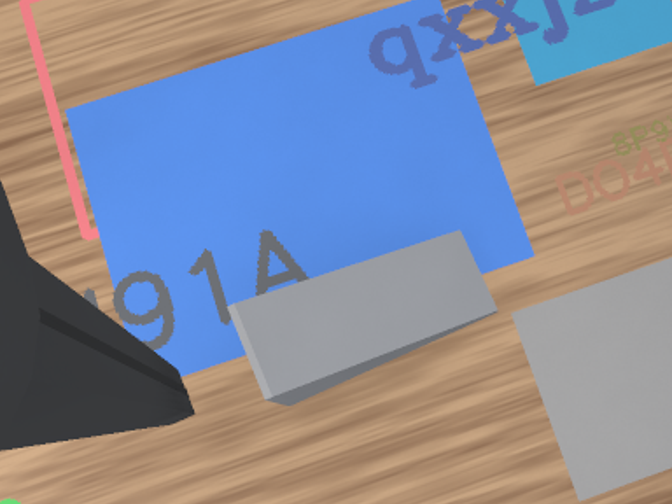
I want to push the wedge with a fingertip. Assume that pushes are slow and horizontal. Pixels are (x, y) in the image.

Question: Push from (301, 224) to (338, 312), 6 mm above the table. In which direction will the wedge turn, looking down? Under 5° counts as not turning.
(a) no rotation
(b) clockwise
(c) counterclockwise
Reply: a
